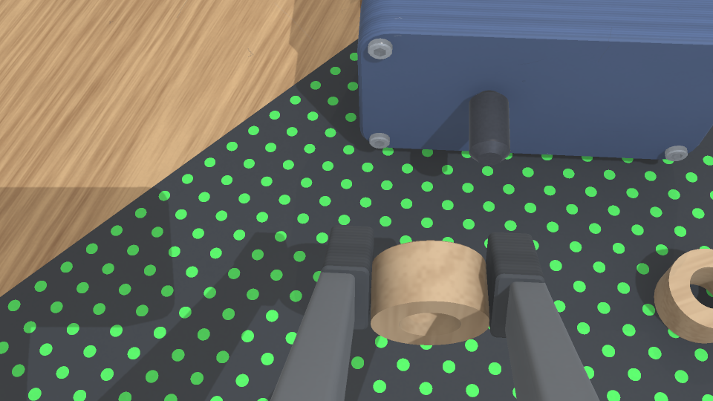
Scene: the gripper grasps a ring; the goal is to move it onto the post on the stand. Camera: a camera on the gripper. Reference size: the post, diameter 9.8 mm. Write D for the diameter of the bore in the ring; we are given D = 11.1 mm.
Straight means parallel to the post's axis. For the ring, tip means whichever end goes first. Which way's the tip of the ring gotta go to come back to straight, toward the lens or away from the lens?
Toward

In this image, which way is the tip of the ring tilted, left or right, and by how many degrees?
Left, 2.7 degrees

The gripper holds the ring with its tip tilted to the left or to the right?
The tip is tilted to the left.

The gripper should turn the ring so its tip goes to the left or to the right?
So the tip goes to the right.

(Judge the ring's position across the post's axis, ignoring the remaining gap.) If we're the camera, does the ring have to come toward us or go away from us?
away from us

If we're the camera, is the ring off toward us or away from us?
toward us

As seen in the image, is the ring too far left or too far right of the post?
Too far left
